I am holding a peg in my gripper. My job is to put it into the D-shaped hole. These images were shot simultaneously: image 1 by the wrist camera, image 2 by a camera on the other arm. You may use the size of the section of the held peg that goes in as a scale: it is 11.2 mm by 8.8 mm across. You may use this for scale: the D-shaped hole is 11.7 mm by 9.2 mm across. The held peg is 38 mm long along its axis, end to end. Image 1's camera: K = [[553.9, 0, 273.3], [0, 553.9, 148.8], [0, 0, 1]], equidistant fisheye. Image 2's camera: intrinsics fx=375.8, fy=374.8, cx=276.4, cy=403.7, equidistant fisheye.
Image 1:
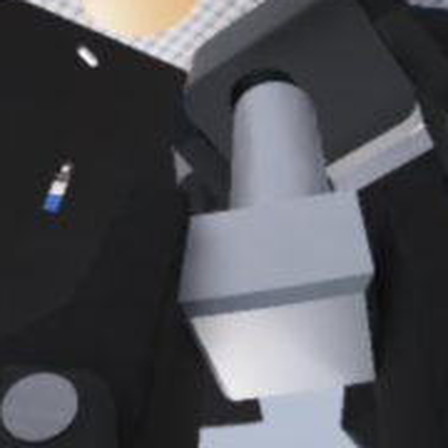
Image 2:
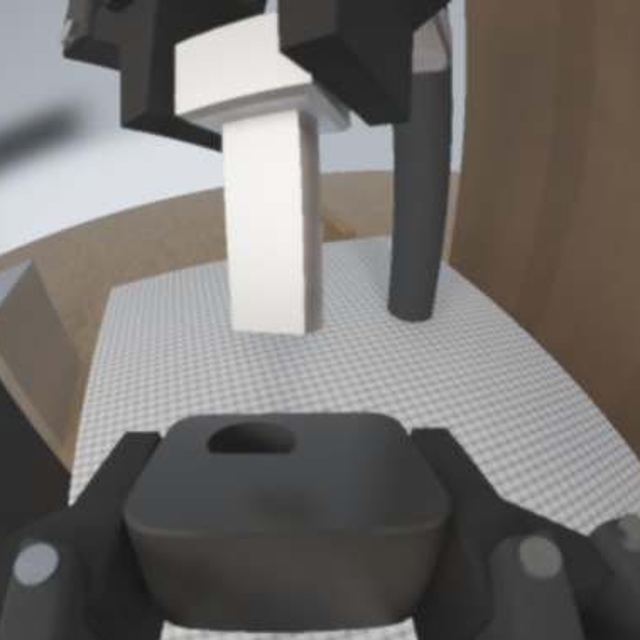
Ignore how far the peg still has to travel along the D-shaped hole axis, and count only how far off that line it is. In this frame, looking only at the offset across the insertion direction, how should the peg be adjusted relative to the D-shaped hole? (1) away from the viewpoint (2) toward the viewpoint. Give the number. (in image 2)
2

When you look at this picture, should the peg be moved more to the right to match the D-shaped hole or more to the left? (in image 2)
left

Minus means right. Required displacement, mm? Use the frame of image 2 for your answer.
3.8 mm

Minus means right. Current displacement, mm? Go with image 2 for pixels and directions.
-3.8 mm
